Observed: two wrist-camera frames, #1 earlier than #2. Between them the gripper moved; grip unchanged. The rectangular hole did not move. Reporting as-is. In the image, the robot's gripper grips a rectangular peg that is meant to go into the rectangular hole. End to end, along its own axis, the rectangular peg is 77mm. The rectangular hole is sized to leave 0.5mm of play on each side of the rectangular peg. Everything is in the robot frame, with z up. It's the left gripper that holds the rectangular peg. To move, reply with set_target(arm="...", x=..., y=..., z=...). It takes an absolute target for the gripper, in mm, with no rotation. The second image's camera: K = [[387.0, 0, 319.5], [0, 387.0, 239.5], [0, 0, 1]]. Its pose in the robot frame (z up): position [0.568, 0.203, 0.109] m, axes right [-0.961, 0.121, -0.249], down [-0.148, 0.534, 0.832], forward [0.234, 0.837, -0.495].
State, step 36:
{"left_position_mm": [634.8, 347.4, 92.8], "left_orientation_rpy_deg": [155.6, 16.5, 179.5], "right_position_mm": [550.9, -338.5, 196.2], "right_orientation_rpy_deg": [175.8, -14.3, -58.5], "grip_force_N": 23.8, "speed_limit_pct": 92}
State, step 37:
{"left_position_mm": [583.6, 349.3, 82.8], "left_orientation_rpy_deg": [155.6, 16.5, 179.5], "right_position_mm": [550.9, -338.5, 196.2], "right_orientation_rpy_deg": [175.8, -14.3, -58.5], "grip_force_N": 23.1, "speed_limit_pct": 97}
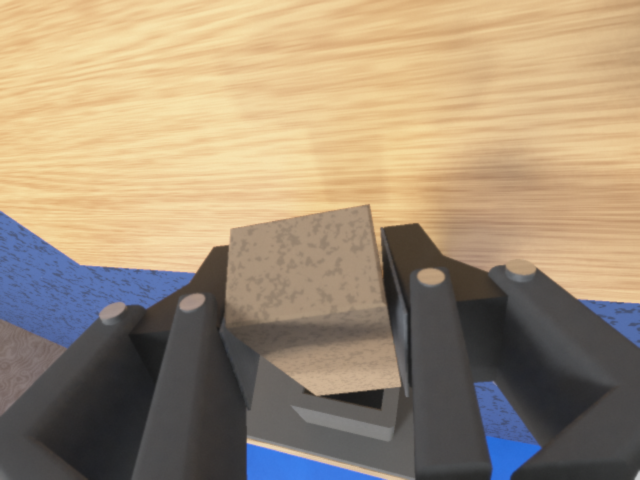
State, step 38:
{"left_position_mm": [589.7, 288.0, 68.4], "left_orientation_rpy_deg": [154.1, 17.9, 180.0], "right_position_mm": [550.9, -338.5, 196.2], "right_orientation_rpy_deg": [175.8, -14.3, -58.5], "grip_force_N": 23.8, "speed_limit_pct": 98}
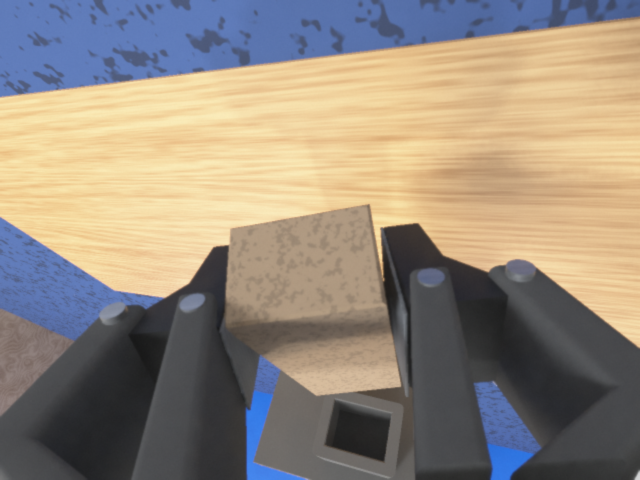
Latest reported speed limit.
98%
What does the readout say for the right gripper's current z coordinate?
196.2 mm
